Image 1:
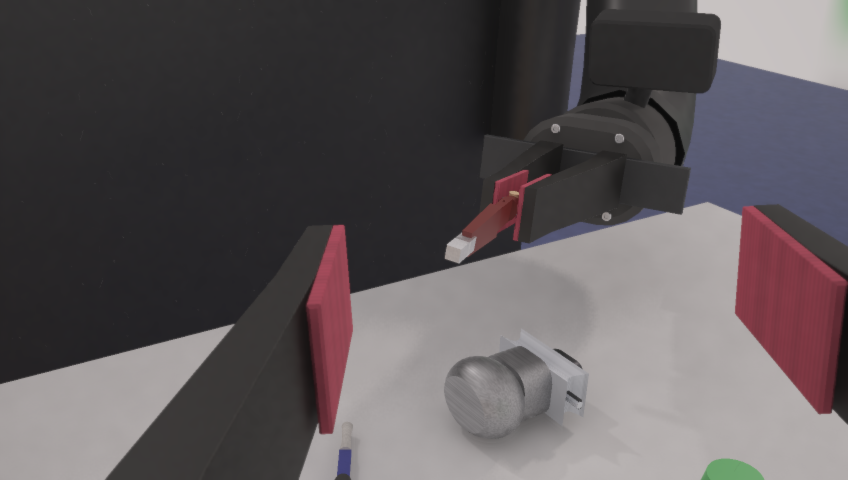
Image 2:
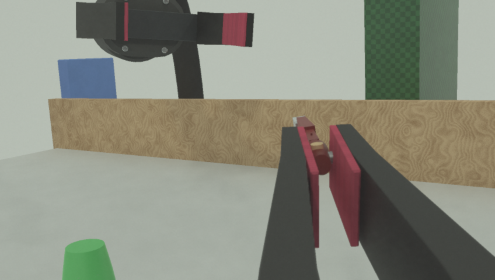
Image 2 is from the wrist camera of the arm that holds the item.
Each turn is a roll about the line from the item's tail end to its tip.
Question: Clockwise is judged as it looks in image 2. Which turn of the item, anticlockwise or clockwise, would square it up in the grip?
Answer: clockwise

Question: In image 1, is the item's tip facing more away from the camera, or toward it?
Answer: toward

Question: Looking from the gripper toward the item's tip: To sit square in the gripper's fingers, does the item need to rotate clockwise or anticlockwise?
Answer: clockwise
